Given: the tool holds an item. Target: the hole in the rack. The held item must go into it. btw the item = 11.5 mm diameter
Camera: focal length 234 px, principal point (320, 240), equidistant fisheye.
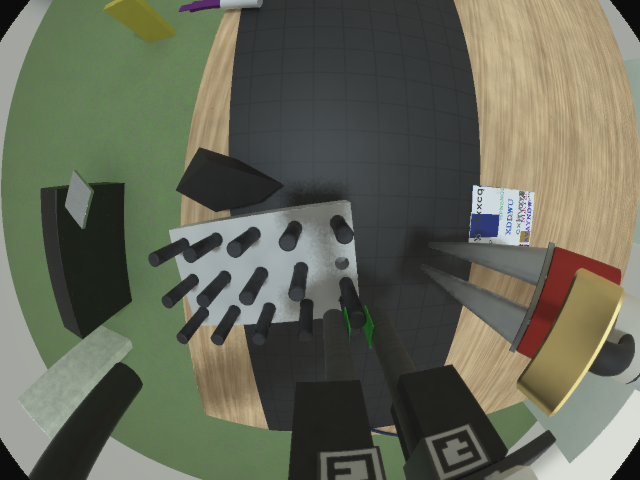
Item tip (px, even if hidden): (345, 282)
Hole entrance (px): (342, 263)
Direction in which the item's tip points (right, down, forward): [0.01, -0.13, 0.99]
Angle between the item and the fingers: 6°
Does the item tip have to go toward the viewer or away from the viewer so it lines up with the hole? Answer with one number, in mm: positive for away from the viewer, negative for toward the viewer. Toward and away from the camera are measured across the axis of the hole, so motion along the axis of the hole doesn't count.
-15.1
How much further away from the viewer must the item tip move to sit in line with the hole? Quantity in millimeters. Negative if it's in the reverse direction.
-15.1
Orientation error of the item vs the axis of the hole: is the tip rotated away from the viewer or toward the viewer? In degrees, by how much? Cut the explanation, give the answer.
Away, 6°
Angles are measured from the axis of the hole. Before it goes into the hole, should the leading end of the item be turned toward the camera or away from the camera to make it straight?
toward
